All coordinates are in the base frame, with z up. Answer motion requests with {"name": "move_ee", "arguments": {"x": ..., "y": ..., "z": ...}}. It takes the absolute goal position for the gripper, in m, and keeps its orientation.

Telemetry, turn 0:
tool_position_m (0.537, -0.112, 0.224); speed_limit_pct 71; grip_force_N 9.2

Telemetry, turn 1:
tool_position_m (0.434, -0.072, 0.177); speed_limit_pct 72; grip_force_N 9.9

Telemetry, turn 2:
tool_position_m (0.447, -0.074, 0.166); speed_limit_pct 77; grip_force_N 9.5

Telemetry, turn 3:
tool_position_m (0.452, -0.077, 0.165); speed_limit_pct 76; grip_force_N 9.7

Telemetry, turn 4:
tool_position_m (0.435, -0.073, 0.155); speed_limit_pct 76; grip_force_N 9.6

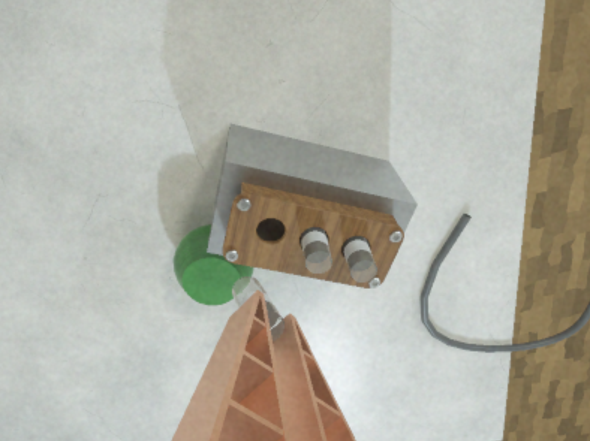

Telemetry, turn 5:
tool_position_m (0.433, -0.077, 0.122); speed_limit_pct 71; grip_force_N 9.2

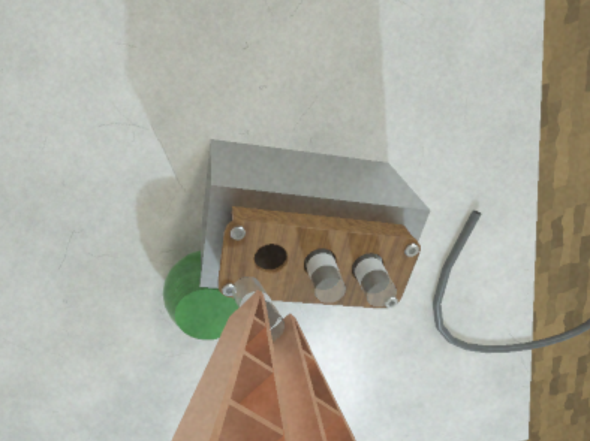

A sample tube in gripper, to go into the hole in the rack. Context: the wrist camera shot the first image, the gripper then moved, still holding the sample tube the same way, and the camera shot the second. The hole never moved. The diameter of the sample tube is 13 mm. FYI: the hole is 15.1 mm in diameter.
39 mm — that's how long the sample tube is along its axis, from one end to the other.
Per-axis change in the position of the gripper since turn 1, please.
(-0.001, -0.005, -0.055)

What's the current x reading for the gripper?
0.433 m

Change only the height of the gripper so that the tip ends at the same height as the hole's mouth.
{"name": "move_ee", "arguments": {"x": 0.433, "y": -0.077, "z": 0.110}}

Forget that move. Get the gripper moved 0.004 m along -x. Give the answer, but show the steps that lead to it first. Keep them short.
Now at (0.433, -0.077, 0.122)
Move by (-0.004, 0.000, 0.000)
x: 0.433 - 0.004 = 0.429
y: -0.077 + 0.000 = -0.077
z: 0.122 + 0.000 = 0.122
Answer: {"name": "move_ee", "arguments": {"x": 0.429, "y": -0.077, "z": 0.122}}
